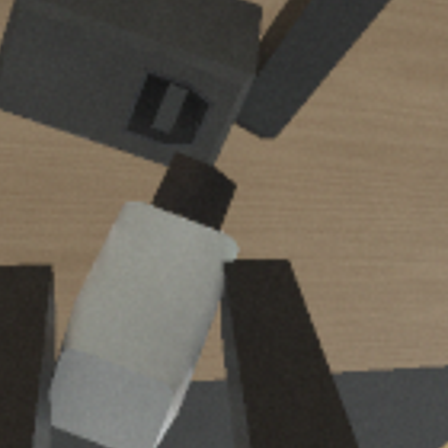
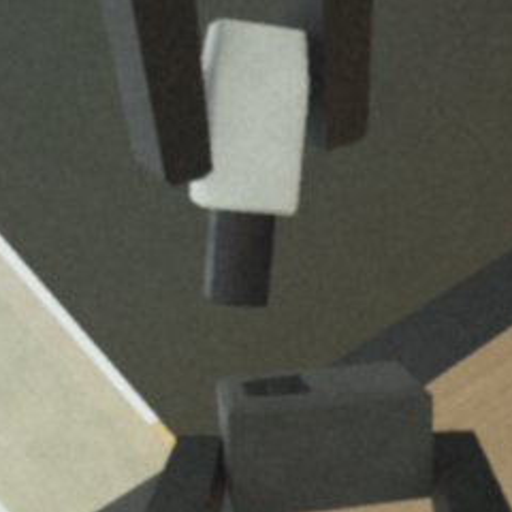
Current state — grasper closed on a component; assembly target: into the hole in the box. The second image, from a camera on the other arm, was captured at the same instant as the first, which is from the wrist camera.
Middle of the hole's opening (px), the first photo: (169, 112)
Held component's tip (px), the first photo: (198, 191)
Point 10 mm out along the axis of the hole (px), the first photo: (159, 166)
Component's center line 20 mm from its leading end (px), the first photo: (147, 309)
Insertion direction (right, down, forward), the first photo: [0.10, -0.64, 0.76]
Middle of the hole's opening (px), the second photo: (274, 386)
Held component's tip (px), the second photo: (234, 300)
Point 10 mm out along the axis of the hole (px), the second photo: (269, 314)
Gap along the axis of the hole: 12 mm
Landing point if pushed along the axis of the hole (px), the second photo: (241, 390)
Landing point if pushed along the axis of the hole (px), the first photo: (208, 124)
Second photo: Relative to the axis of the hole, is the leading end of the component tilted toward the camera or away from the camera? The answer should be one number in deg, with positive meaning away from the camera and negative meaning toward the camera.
-1.4
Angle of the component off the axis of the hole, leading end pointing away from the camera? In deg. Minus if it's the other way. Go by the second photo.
-1.4
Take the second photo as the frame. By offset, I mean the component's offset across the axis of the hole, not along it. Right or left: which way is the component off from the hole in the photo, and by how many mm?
Left, 5 mm
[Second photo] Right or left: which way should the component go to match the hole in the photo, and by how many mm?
Right, 5 mm
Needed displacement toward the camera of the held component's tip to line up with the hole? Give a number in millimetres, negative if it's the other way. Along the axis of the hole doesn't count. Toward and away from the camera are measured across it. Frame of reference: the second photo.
-1
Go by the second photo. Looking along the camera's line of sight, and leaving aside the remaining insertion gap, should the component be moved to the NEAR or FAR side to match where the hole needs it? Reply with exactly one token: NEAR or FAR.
FAR
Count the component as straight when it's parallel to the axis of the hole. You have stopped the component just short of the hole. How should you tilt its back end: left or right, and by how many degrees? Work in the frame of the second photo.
Left, 9.0°
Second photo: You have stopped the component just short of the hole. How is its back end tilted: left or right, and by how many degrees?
Right, 9.0°
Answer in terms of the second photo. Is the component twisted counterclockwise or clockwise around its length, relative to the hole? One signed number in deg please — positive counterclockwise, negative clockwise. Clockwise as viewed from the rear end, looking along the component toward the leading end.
4.1
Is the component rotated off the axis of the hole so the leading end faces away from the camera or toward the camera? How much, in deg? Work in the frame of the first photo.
1.4° away
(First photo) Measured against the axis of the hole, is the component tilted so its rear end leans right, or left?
Left
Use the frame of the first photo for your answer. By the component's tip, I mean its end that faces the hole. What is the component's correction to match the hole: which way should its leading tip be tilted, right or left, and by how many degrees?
Left, 9.0 degrees
